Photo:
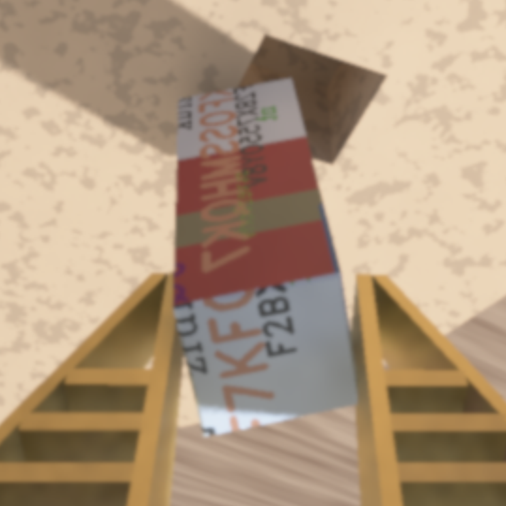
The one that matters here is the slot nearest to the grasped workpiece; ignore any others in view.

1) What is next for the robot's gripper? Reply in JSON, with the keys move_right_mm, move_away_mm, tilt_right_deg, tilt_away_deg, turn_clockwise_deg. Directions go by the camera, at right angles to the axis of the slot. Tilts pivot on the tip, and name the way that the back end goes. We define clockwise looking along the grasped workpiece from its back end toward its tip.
{"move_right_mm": 8.2, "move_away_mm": -3.7, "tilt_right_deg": -5, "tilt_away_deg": 14, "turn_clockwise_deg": 31}
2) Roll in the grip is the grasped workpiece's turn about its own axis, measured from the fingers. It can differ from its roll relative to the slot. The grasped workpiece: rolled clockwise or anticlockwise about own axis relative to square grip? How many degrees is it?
anticlockwise, 10°
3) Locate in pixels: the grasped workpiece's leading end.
(244, 137)
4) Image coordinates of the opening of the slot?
(300, 103)
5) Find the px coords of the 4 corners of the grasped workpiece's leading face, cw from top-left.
(178, 97), (291, 77), (306, 174), (199, 195)
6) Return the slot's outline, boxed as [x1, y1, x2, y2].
[216, 33, 387, 165]
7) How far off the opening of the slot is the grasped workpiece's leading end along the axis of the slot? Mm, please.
3 mm
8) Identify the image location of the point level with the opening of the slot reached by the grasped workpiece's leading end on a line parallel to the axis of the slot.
(244, 122)
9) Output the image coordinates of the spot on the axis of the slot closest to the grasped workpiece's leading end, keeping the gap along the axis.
(300, 117)
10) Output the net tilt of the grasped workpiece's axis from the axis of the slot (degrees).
15°
